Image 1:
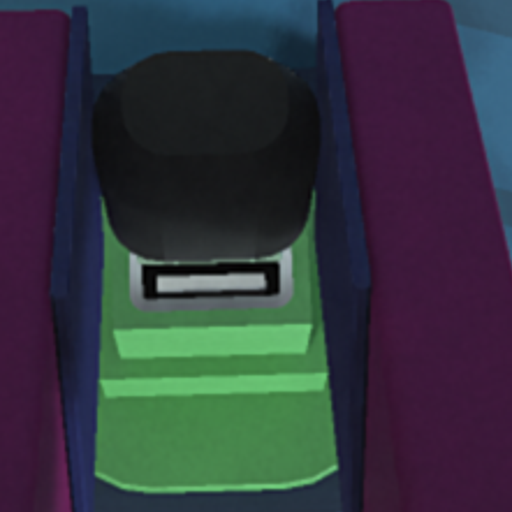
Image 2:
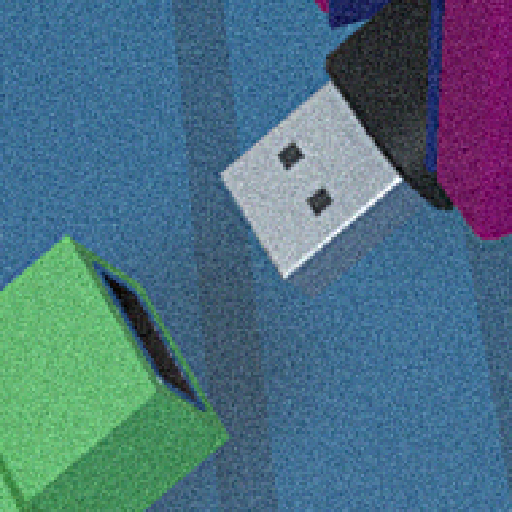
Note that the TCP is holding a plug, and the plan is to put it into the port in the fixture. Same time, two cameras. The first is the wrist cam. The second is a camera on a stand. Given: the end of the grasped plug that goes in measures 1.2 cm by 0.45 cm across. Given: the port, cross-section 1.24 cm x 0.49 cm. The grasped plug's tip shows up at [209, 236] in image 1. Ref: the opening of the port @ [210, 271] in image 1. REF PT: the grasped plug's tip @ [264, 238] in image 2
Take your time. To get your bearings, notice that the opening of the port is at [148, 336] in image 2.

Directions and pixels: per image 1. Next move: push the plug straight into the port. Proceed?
Yes. It's lined up and straight, so push it straight in.
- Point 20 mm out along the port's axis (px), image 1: [209, 211]
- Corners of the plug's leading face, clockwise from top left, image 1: [136, 212], [280, 208], [282, 261], [137, 265]
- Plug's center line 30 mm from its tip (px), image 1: [205, 124]
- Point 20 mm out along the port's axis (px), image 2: [344, 170]
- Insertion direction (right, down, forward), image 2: [-0.77, 0.63, 0.12]
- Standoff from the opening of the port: 11.9 mm
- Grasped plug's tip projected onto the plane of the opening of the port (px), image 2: [148, 335]
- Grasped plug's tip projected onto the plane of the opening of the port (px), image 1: [210, 270]
